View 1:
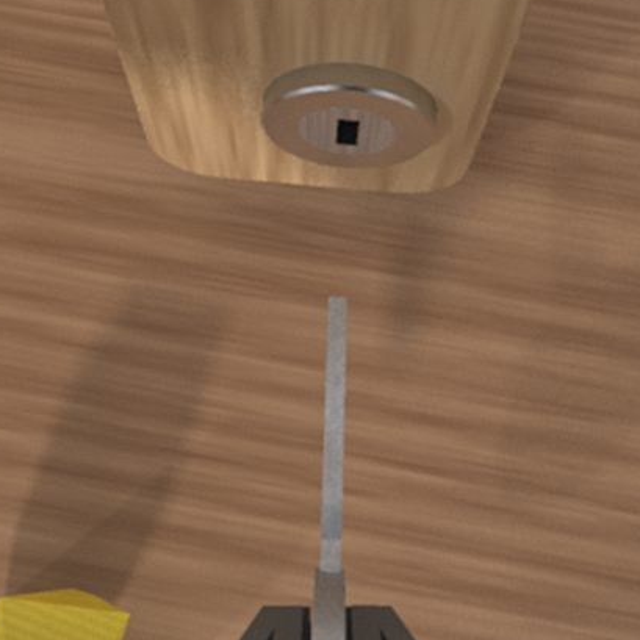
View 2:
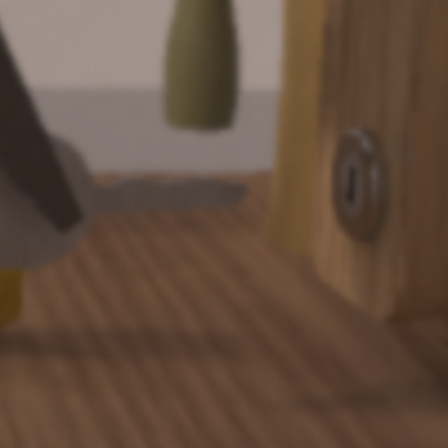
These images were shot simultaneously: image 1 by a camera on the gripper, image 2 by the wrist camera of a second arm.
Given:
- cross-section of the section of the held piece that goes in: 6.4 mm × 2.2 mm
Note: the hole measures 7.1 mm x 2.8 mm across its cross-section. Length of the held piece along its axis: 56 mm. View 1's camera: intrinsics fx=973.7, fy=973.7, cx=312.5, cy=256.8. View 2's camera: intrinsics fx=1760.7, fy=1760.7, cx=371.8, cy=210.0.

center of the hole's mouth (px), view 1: [347, 132]
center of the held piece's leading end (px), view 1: [337, 299]
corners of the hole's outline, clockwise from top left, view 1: [337, 118], [360, 120], [357, 145], [335, 143]
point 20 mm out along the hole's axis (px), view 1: [334, 282]
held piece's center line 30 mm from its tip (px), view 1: [330, 563]
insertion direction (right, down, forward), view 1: [0.09, -0.94, 0.33]
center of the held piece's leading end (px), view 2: [246, 189]
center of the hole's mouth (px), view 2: [351, 185]
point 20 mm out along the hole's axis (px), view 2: [255, 188]
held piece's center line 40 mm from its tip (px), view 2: [42, 198]
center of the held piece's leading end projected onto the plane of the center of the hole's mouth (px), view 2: [352, 186]
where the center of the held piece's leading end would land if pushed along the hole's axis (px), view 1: [351, 132]
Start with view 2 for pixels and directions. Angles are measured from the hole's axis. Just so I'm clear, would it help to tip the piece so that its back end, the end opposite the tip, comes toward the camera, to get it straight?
No
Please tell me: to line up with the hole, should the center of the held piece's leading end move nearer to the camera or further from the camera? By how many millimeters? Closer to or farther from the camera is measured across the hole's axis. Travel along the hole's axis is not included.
further, 0.5 mm
